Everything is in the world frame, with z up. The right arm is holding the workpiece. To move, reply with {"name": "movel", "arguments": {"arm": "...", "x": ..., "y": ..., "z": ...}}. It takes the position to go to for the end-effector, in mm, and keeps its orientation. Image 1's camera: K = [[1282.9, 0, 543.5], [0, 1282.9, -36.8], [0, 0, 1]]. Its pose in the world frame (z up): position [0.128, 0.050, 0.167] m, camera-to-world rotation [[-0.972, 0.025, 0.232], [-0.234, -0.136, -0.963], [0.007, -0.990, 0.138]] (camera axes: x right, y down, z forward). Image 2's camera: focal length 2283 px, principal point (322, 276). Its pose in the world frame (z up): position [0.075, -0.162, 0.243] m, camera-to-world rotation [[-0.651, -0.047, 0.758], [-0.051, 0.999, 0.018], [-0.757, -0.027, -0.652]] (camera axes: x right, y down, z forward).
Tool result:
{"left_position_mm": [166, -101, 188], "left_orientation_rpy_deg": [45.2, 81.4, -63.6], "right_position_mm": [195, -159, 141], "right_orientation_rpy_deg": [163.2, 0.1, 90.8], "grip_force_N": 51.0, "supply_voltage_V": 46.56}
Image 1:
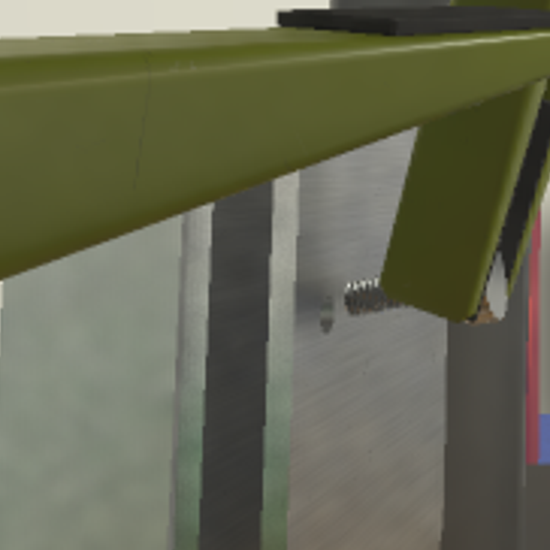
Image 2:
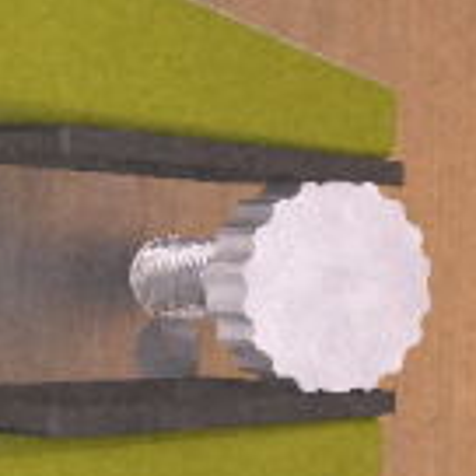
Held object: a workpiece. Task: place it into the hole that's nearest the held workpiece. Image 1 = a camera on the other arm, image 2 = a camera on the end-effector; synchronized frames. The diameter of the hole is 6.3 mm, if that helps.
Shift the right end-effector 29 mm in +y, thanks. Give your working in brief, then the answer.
Now at [195, -159, 141]
Move by [0, 29, 0]
x: 195 + 0 = 195
y: -159 + 29 = -130
z: 141 + 0 = 141
=> {"name": "movel", "arguments": {"arm": "right", "x": 195, "y": -130, "z": 141}}

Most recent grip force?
51.0 N
